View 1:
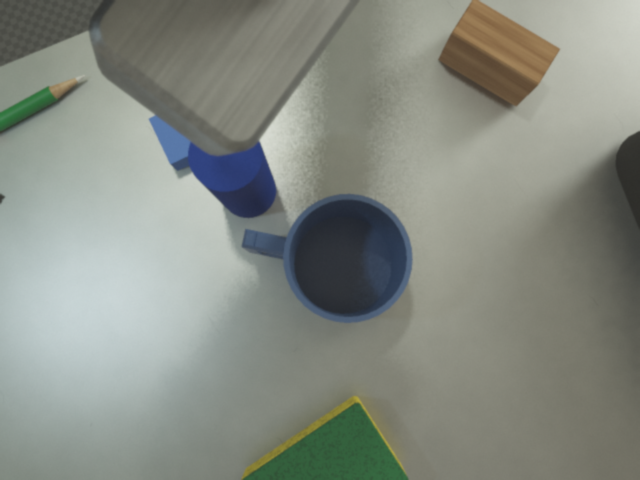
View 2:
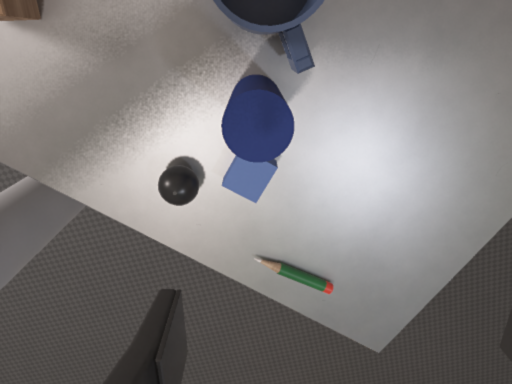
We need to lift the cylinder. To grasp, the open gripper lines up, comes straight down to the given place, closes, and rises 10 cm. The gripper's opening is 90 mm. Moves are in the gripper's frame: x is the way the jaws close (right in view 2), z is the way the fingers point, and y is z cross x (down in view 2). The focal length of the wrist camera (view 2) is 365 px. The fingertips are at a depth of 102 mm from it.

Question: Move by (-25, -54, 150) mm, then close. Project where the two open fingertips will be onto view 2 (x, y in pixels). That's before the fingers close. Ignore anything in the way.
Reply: (178, 74) and (328, 73)

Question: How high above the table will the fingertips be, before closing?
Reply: 83 mm

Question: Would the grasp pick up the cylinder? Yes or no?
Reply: No
